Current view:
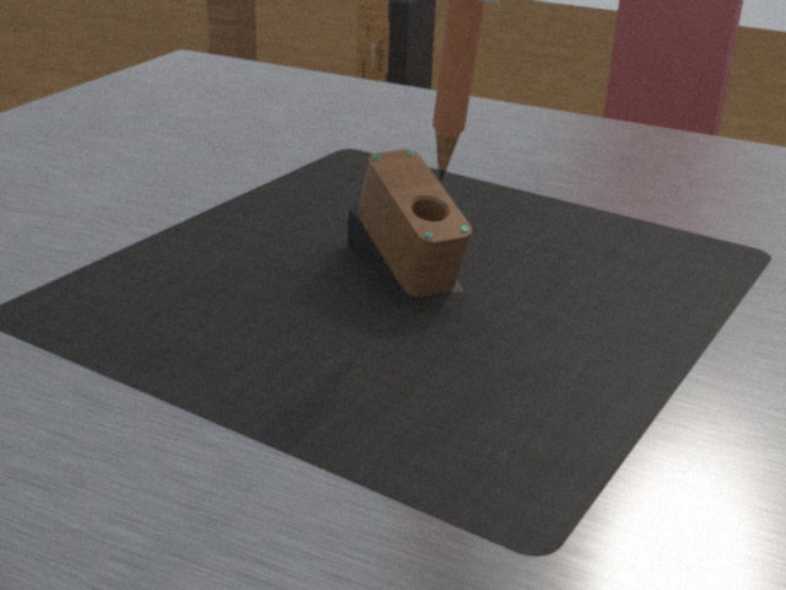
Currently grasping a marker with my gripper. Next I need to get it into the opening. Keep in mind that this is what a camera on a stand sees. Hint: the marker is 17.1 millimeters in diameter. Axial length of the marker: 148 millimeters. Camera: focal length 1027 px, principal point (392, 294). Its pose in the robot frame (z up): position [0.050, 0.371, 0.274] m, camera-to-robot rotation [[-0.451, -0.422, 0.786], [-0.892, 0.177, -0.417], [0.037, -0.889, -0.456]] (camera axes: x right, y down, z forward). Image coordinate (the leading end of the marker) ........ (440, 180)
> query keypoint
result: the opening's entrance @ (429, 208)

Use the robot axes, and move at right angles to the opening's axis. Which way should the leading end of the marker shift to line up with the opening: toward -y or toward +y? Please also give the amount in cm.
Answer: -y, 0.45 cm
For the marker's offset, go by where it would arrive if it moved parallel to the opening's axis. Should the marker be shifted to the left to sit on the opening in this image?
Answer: Yes
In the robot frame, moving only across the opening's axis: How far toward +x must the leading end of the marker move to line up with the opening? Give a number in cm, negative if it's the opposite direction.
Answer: 0.91
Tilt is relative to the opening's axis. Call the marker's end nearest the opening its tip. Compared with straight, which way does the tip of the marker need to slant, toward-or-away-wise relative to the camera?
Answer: Toward the camera
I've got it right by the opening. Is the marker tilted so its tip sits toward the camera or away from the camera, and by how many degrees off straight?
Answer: Tip away from the camera, 2°
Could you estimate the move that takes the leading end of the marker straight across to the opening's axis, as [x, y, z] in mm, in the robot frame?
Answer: [9.1, -4.5, 3.0]
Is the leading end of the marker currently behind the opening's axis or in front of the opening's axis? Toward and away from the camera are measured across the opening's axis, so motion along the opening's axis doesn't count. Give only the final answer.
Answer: In front
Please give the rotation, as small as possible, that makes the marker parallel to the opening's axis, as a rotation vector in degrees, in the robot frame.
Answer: [5, -1, 2]
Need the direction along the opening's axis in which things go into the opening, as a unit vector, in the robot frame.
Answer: [0.32, 0.00, -0.95]
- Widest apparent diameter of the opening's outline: 35 px
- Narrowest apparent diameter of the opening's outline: 22 px
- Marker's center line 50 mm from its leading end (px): (451, 104)
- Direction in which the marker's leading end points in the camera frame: [-0.08, 0.70, 0.71]
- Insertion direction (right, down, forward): [-0.18, 0.71, 0.68]
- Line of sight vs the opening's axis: 52°
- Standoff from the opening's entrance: 2.86 cm
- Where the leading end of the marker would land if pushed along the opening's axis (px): (430, 220)
